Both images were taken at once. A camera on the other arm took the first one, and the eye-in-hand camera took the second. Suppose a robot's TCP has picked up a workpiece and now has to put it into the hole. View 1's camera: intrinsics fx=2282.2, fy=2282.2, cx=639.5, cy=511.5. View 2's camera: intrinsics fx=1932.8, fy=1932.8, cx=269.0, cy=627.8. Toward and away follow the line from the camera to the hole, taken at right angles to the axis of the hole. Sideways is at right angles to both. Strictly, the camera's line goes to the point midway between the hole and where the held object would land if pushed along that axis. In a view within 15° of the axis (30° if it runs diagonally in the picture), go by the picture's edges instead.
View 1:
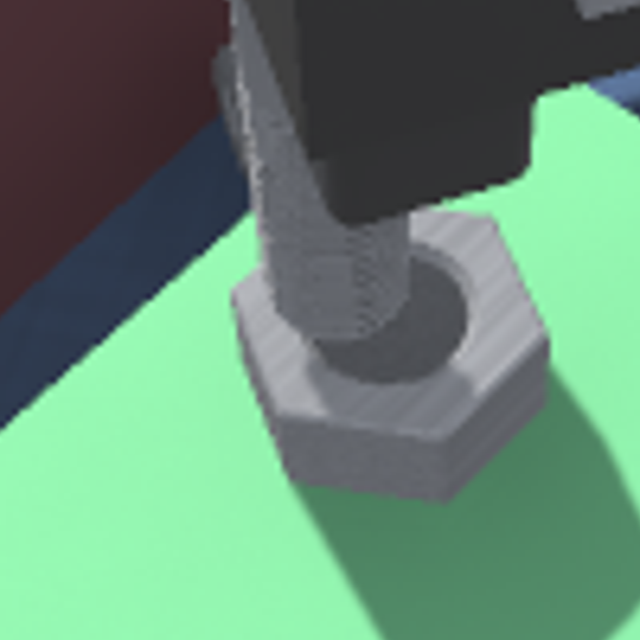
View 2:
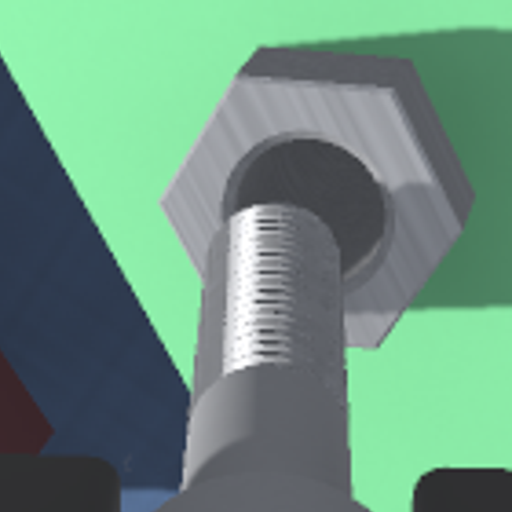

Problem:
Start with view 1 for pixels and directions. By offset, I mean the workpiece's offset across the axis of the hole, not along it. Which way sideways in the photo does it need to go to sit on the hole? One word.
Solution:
right
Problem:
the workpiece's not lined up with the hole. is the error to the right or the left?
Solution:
to the left
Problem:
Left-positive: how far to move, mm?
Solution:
-4 mm
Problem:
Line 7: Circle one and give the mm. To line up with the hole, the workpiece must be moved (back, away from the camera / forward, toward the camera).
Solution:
Forward, toward the camera, 1 mm
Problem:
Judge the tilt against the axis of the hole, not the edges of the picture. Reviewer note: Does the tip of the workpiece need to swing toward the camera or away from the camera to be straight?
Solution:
The tip needs to swing 11° toward the camera.
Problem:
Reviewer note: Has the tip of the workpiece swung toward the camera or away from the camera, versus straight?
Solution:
The tip has swung 11° away from the camera.
